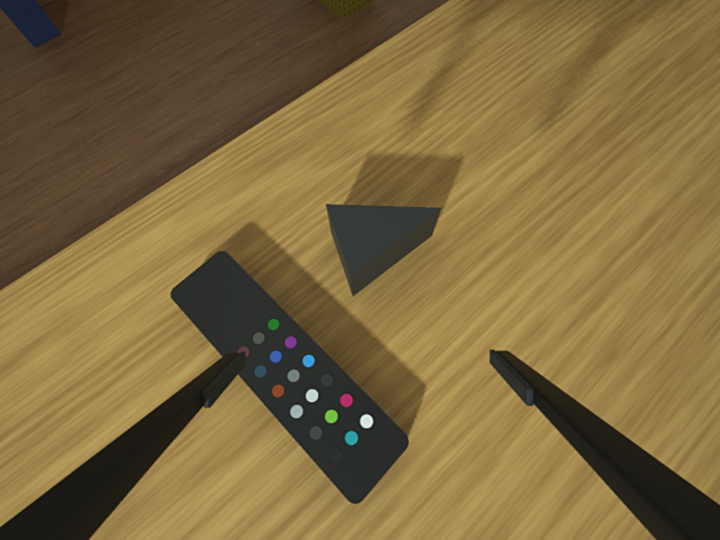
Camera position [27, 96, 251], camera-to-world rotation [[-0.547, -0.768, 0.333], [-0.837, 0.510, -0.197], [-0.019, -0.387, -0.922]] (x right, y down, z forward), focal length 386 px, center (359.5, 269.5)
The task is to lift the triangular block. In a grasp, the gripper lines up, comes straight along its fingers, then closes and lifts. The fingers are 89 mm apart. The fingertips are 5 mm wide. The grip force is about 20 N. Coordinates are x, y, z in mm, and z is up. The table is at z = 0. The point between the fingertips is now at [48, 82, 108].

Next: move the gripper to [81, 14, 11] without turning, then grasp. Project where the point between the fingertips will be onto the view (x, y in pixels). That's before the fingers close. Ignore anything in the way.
[426, 284]

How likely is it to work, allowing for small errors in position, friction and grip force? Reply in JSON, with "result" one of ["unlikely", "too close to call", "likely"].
{"result": "unlikely"}

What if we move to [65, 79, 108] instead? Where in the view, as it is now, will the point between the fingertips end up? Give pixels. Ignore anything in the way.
[348, 314]

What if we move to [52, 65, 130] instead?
[404, 303]
